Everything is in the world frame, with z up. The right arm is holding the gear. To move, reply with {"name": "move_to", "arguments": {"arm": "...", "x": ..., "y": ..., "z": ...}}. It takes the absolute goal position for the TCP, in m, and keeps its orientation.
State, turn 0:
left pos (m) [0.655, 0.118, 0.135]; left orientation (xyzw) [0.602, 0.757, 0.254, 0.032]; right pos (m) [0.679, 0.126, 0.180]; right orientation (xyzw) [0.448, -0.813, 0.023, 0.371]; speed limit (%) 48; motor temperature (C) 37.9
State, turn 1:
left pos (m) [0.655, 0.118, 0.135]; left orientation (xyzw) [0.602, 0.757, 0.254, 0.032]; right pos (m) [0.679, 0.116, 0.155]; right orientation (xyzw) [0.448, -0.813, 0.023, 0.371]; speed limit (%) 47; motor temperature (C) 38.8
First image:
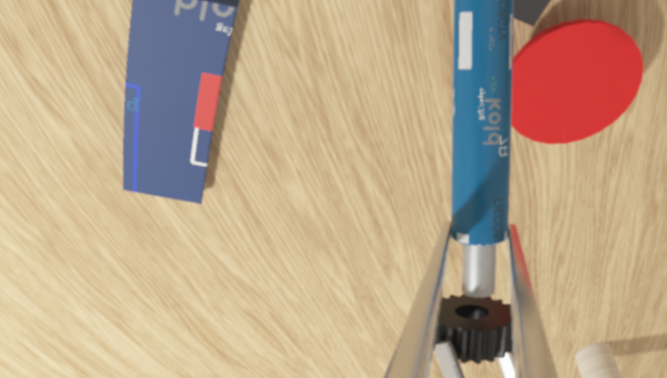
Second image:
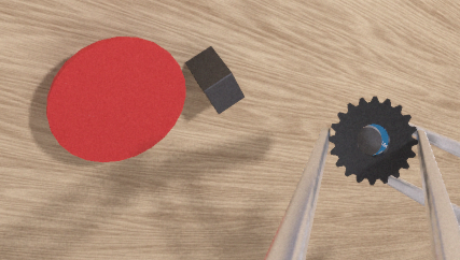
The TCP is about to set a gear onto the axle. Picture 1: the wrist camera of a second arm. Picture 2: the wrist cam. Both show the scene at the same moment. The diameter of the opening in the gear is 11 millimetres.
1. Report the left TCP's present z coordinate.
0.135
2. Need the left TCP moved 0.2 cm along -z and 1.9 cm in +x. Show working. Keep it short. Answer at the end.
Now at [0.655, 0.118, 0.135]
Move by [0.019, 0.000, -0.002]
x: 0.655 + 0.019 = 0.674
y: 0.118 + 0.000 = 0.118
z: 0.135 - 0.002 = 0.133
So: {"name": "move_to", "arguments": {"arm": "left", "x": 0.674, "y": 0.118, "z": 0.133}}
